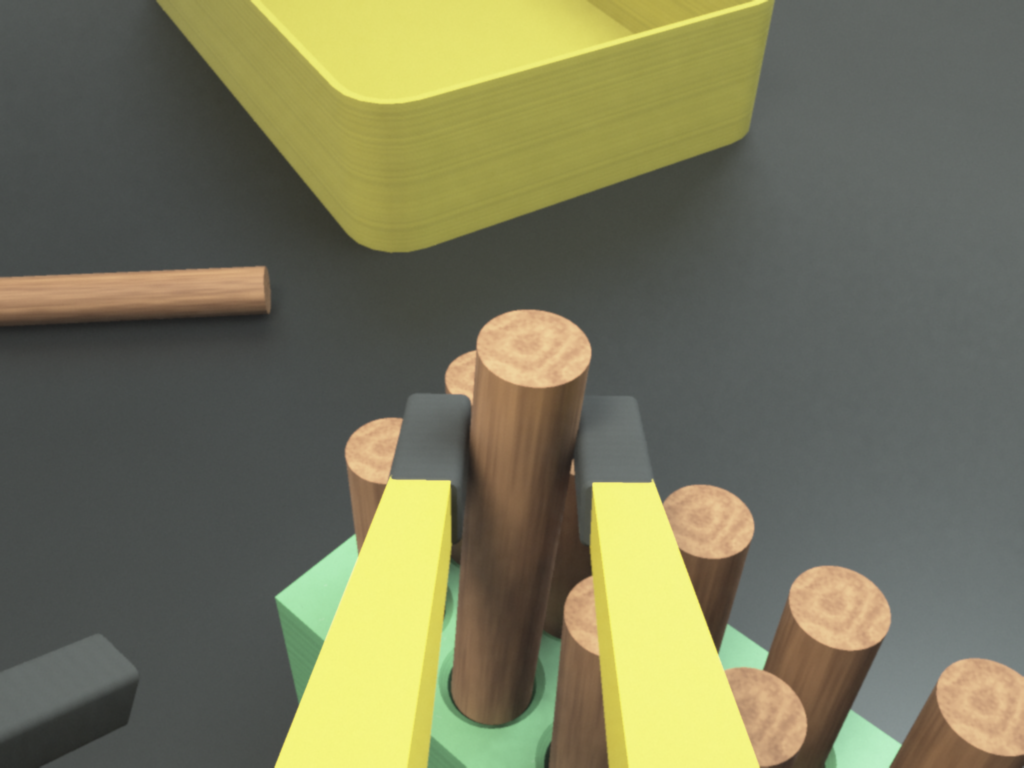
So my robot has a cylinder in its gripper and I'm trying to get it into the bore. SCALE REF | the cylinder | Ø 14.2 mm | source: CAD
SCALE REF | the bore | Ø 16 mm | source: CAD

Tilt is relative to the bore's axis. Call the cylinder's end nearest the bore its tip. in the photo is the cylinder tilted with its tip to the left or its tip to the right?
left
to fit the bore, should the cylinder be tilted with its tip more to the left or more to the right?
right
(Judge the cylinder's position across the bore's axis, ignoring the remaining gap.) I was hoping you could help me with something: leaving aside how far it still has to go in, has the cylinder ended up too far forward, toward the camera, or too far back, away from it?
forward
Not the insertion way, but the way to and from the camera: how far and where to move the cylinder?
2.5 mm farther from the camera
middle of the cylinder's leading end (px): [491, 687]
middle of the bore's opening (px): [492, 679]
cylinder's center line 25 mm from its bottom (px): [501, 606]
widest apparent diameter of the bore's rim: 89 px
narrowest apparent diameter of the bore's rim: 79 px
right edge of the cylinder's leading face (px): [531, 689]
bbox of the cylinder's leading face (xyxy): [451, 652, 531, 724]
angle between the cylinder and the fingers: 70°
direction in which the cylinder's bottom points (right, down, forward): [-0.08, 0.71, 0.70]
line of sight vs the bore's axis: 30°
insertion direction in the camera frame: [-0.02, 0.71, 0.70]
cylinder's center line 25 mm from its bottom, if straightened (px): [493, 606]
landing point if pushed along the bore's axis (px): [491, 692]
